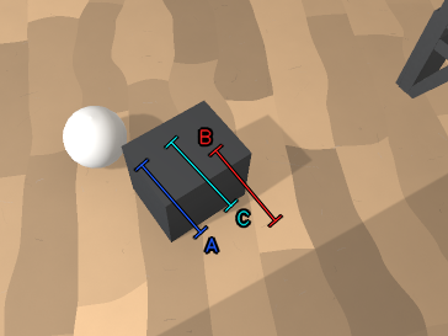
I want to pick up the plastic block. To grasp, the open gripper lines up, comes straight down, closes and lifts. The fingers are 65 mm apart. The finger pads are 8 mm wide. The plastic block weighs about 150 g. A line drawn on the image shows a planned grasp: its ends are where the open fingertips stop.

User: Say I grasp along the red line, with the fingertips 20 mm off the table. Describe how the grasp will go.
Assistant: A finger hits the plastic block on the way in.
